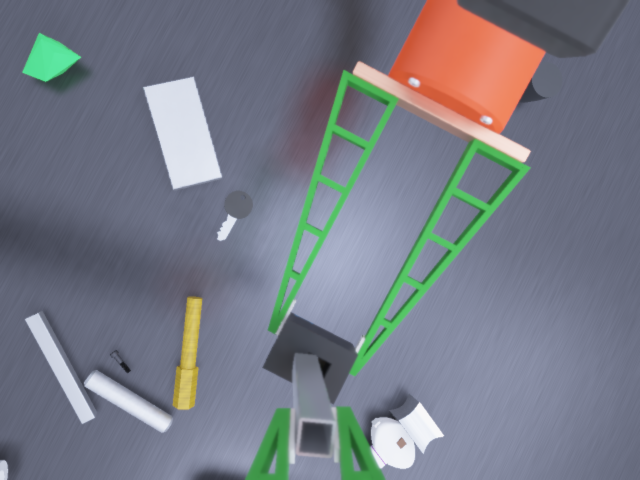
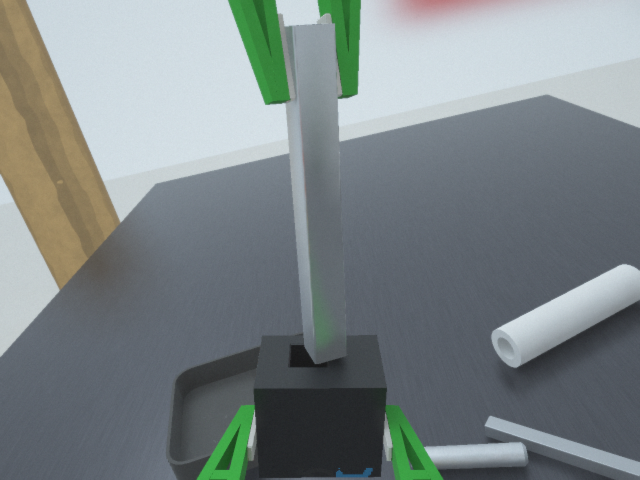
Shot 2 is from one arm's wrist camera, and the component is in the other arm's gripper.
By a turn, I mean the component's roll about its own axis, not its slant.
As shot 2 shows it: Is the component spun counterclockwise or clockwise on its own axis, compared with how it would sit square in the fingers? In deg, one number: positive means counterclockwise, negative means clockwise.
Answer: -8

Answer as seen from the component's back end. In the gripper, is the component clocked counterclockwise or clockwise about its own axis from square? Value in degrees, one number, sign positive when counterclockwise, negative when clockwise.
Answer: -8

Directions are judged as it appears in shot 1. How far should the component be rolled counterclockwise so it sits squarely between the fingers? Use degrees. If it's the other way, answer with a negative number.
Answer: 8
